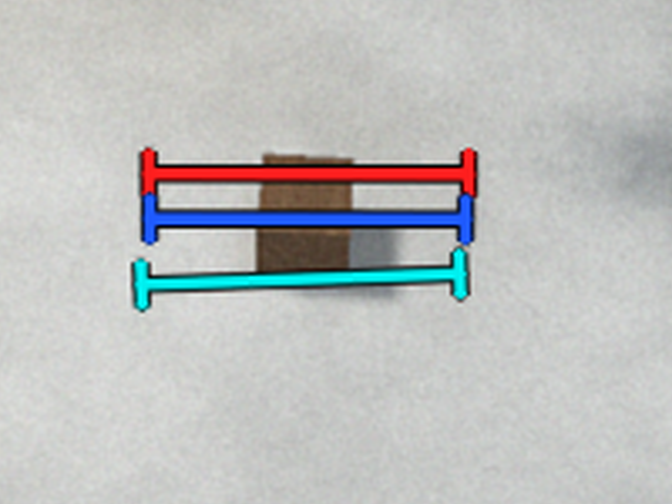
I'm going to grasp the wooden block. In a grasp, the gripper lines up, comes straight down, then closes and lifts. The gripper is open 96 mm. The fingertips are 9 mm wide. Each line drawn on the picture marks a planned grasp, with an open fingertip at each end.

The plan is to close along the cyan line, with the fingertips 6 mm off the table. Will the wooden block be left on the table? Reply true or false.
true
